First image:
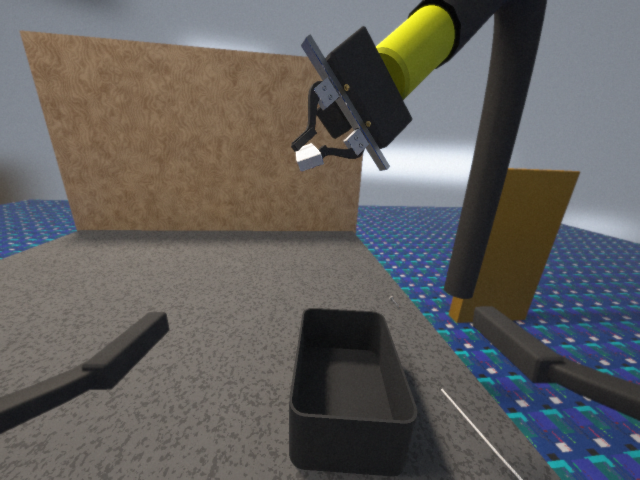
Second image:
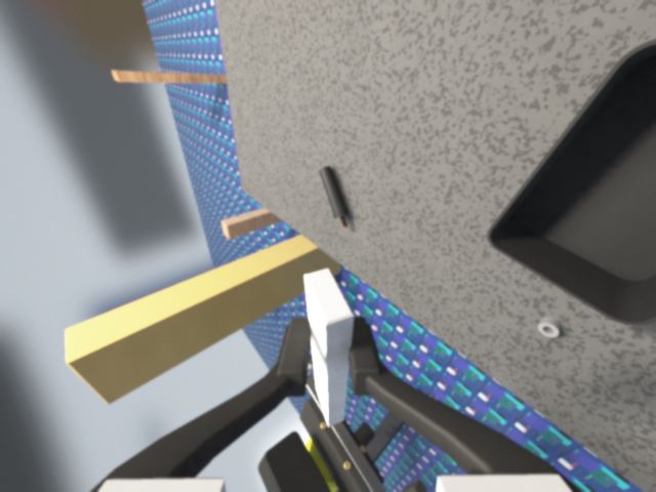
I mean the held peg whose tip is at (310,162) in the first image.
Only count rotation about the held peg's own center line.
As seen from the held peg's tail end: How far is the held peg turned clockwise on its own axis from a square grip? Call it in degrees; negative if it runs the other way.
-20
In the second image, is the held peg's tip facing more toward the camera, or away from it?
away
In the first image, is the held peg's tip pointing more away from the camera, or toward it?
toward
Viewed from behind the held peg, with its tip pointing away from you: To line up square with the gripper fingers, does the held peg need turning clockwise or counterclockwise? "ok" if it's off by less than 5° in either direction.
clockwise
